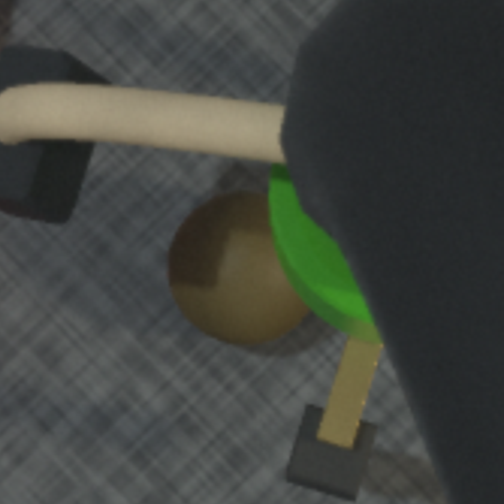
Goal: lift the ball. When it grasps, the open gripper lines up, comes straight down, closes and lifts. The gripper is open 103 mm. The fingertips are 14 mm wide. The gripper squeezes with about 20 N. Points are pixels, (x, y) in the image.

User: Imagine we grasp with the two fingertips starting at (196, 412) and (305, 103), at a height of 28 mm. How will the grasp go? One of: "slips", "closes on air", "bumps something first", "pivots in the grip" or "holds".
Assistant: holds
